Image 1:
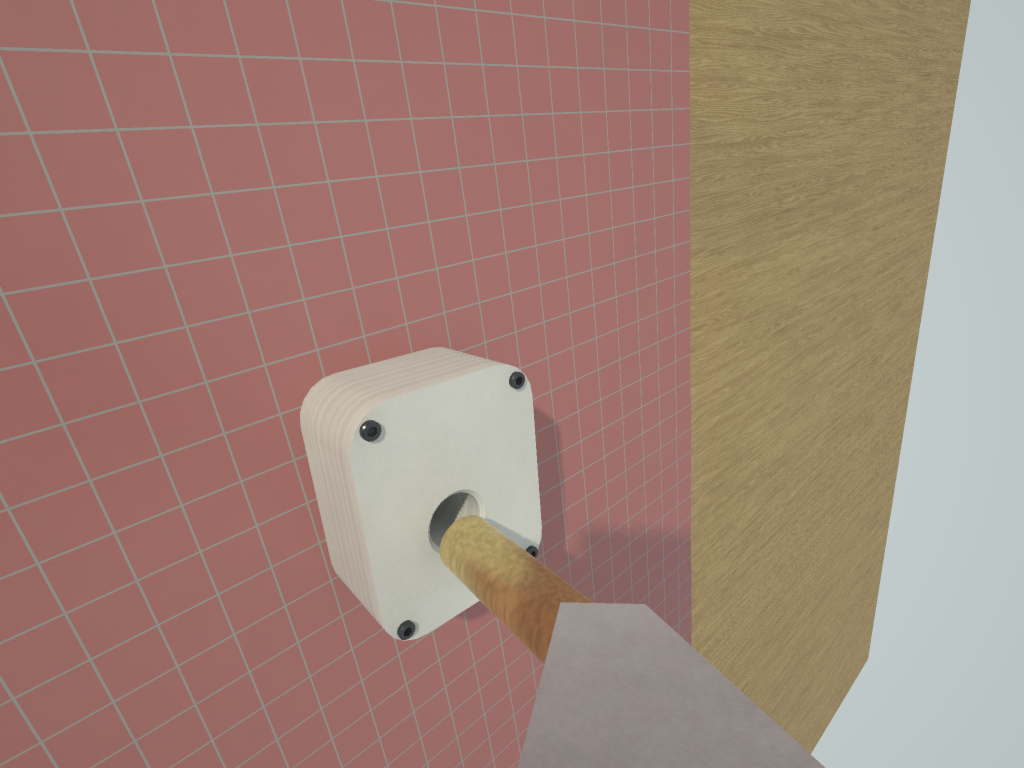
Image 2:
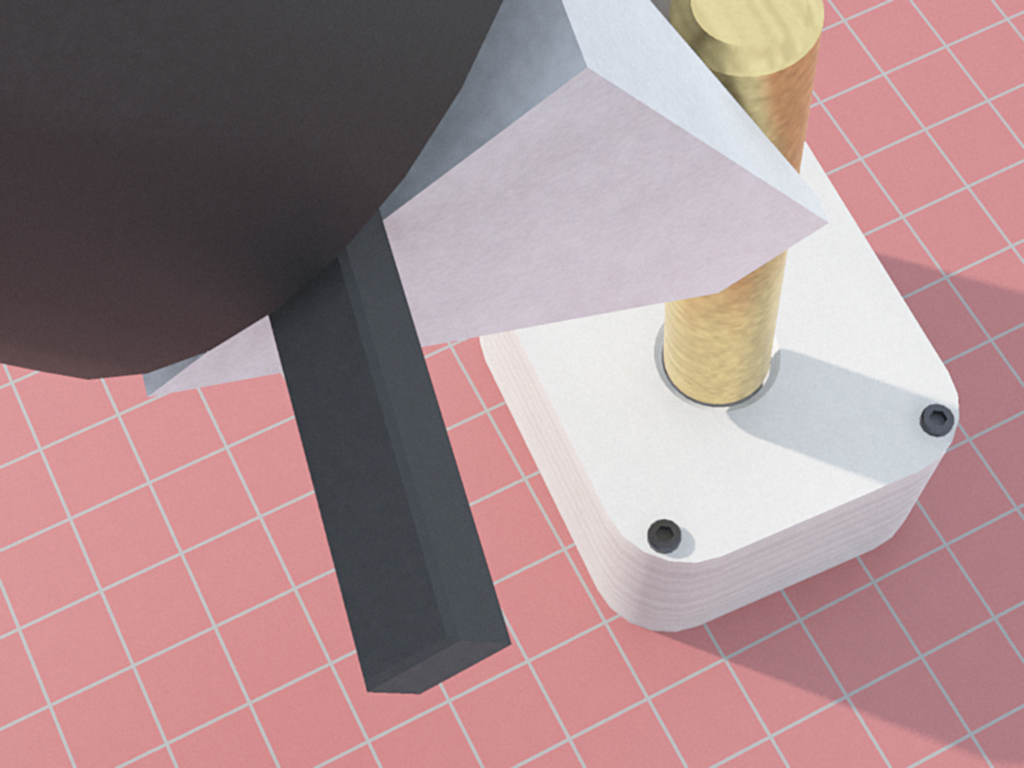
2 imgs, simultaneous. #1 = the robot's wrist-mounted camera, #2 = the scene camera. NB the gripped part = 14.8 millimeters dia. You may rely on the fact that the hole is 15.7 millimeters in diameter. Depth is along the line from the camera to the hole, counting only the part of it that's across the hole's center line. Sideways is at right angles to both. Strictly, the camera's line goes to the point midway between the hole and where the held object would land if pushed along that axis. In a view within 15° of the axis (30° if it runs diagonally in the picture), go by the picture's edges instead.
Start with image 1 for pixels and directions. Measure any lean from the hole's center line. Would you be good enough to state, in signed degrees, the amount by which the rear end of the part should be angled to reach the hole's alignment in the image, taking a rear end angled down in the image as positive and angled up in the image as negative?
-3°

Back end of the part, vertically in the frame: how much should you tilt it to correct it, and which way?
3°, up

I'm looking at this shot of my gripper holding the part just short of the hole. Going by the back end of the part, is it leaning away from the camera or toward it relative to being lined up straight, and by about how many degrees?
Toward the camera, 3°

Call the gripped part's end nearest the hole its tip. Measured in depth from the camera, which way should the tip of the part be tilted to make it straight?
Toward the camera

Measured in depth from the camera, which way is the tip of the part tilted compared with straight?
Away from the camera

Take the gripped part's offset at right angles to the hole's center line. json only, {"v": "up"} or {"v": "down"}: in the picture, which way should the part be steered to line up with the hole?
{"v": "up"}

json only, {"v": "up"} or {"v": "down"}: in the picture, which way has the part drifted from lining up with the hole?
{"v": "down"}

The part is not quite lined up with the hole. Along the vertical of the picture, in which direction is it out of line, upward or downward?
Downward
